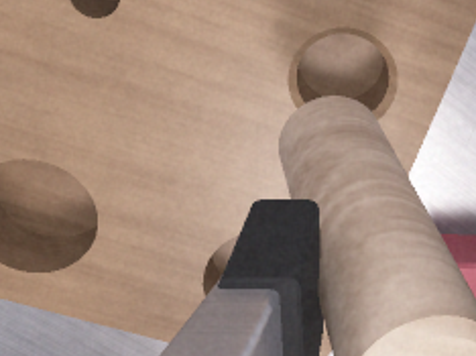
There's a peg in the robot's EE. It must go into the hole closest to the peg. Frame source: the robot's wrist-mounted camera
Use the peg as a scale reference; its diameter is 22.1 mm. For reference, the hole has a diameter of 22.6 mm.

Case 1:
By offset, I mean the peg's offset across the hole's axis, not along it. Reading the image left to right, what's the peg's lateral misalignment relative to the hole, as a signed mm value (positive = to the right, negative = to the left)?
-4.1 mm

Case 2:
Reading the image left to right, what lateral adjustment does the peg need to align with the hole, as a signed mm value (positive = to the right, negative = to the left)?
+4.1 mm

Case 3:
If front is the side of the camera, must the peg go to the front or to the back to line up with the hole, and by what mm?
To the front, 4.4 mm.

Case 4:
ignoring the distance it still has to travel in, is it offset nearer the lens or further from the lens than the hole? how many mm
further from the lens, 4.4 mm

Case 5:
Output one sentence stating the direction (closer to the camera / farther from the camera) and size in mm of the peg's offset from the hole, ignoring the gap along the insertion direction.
The peg is 4.4 mm farther from the camera.

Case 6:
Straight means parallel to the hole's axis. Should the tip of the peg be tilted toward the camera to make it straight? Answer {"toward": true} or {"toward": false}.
{"toward": false}

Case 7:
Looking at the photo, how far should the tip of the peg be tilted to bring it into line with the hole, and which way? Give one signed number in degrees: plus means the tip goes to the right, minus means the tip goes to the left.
9°

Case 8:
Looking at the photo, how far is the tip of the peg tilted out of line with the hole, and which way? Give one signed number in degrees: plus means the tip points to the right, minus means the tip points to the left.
-9°
